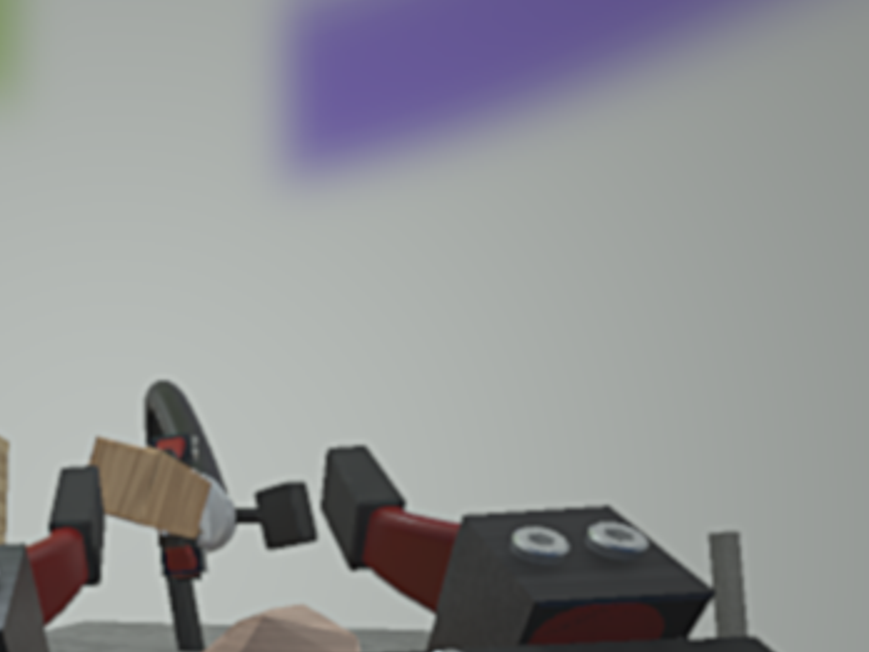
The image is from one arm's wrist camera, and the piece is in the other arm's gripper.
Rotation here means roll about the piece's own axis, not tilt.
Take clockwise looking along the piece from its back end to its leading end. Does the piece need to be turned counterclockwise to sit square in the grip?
No
